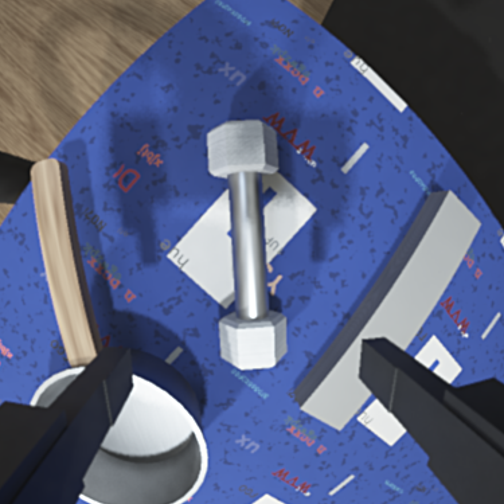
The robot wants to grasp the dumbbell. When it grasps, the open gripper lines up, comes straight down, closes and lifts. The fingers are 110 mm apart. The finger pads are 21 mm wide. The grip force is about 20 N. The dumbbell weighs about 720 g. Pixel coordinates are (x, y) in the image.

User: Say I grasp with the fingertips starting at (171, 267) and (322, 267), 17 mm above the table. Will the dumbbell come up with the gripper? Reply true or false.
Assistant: true
